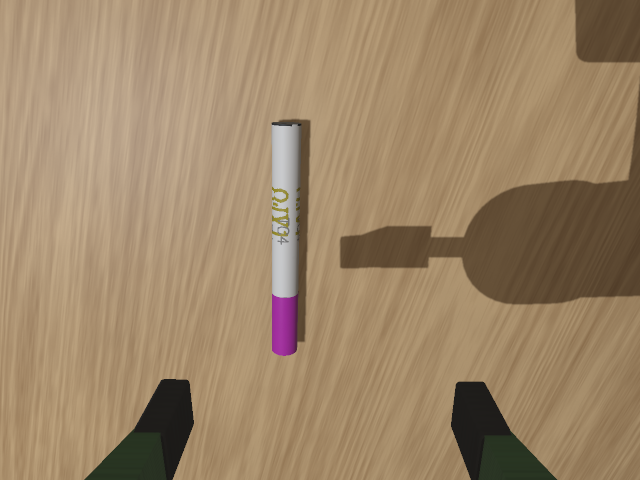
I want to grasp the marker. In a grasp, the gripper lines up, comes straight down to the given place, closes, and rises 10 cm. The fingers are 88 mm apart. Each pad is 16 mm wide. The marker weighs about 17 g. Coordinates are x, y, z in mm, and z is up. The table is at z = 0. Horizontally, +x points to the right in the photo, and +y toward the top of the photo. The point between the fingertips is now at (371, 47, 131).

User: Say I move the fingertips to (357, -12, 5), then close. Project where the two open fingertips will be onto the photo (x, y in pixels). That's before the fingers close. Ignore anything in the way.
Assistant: (232, 348) and (368, 348)

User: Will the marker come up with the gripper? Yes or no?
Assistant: Yes

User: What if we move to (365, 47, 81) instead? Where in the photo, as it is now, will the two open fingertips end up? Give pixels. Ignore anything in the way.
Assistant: (209, 327) and (408, 329)

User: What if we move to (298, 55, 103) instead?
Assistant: (23, 336) and (247, 338)
